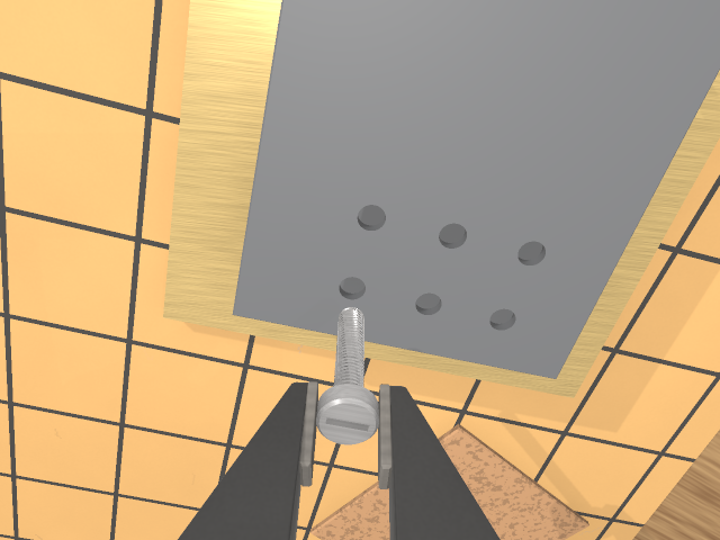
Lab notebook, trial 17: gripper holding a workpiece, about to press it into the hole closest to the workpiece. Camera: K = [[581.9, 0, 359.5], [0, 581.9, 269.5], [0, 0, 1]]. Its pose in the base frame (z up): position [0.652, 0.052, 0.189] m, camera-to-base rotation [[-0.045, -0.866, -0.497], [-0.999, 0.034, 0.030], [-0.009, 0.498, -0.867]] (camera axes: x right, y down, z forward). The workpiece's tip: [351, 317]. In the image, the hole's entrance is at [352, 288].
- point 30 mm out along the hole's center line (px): [349, 365]

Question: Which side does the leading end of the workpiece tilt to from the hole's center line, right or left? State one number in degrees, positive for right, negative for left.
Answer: 0

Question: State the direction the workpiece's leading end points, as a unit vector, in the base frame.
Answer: [0.00, 0.00, -1.00]
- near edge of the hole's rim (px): [352, 277]
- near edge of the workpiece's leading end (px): [351, 306]
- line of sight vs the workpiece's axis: 35°
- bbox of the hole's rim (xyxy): [339, 277, 365, 299]

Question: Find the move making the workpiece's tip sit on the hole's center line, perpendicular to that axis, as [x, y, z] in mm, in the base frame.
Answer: [0.1, 0.1, 0.0]
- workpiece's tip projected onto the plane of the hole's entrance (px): [352, 288]
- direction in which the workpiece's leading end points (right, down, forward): [0.01, -0.50, 0.87]

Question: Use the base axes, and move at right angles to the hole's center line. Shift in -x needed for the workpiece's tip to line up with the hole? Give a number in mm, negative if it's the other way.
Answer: -0.1
